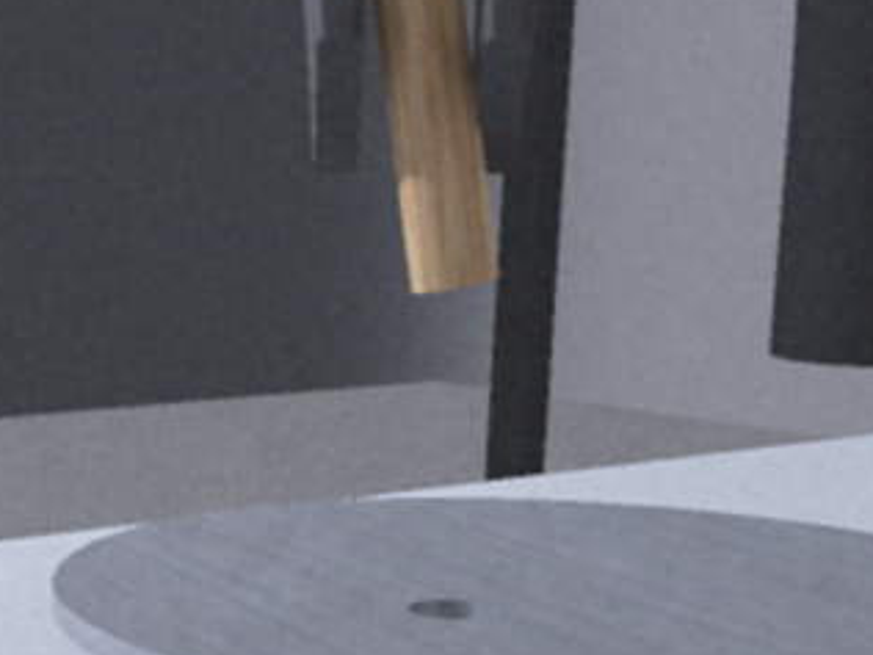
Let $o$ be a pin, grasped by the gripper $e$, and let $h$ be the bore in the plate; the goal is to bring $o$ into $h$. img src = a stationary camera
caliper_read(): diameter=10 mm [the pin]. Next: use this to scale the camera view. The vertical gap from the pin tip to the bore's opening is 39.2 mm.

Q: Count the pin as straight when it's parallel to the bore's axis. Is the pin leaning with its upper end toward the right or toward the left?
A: Its upper end is leaning toward the left.

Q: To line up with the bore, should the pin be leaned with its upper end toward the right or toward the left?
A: Its upper end should be leaned toward the right.

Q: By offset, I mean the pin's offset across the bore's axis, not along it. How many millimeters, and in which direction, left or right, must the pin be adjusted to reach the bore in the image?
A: 1.7 mm, right

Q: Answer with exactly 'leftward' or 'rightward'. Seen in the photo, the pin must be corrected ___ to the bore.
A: rightward

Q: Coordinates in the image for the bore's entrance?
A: (452, 609)

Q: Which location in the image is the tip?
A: (455, 285)

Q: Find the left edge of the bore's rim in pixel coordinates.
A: (408, 607)

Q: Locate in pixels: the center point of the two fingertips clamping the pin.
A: (418, 108)

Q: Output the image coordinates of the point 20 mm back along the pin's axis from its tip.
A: (433, 112)

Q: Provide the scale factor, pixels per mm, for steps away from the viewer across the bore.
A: 1.8

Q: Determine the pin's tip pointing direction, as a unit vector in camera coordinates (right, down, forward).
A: [0.18, 0.96, 0.20]

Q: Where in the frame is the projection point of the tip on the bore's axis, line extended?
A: (470, 285)

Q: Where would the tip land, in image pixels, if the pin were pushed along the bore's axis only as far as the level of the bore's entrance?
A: (437, 609)
